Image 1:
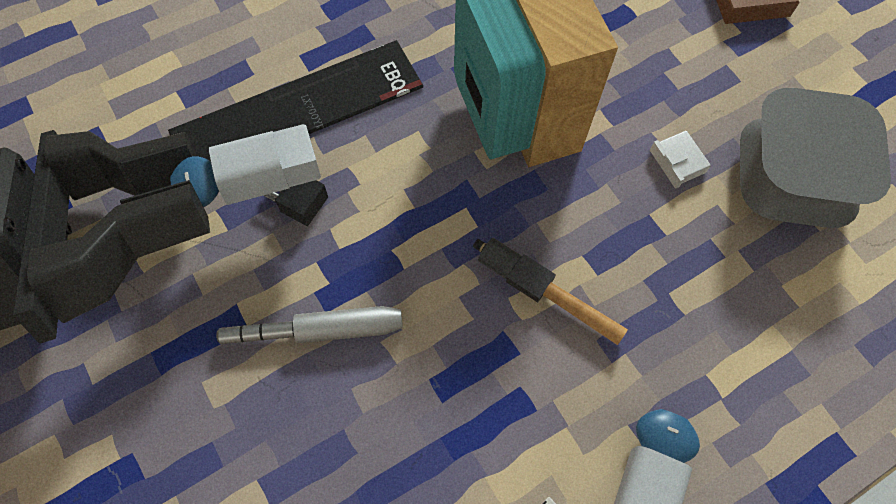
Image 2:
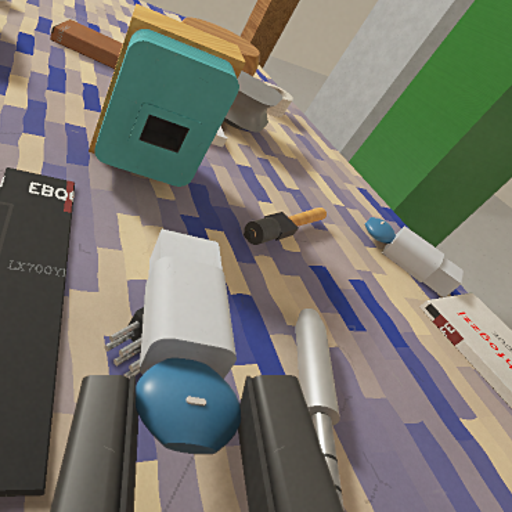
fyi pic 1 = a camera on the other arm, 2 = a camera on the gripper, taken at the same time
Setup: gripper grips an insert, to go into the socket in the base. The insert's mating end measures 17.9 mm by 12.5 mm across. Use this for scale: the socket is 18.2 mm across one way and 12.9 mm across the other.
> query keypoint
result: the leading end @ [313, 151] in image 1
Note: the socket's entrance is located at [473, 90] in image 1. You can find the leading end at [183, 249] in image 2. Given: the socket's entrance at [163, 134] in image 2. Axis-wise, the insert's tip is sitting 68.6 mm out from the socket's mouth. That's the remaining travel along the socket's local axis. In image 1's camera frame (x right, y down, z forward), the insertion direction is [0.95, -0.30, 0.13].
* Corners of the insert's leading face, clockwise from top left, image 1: [305, 125], [311, 143], [321, 177], [315, 159]
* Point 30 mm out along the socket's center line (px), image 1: [402, 110]
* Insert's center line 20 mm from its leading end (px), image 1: [262, 164]
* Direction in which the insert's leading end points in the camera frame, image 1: [0.95, -0.28, 0.14]
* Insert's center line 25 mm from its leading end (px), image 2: [185, 319]
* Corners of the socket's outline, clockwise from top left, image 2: [149, 115], [188, 129], [177, 152], [139, 139]
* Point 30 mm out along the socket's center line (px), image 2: [163, 172]
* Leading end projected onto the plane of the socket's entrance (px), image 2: [178, 139]
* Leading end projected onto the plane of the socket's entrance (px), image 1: [479, 103]
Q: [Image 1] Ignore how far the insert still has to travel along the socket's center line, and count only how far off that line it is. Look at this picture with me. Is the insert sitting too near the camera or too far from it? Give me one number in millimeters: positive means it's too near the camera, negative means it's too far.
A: +3.8 mm
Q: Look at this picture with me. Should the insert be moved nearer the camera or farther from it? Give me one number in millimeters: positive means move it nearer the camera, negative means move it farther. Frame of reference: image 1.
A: -3.8 mm
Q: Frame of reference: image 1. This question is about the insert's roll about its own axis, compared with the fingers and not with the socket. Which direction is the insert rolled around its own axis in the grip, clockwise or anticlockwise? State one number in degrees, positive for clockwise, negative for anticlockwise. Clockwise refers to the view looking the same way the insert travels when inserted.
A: +17
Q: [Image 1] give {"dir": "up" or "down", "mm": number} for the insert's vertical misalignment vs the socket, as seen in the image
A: {"dir": "down", "mm": 5.8}
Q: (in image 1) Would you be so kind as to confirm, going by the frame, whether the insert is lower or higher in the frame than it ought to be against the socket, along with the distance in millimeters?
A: Lower, 5.8 mm
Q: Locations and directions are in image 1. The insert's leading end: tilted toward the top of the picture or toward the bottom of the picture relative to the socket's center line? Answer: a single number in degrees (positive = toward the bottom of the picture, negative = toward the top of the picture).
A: +1
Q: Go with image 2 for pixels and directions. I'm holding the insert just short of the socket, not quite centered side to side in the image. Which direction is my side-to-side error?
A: Rightward.
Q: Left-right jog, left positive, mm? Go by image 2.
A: 6.4 mm
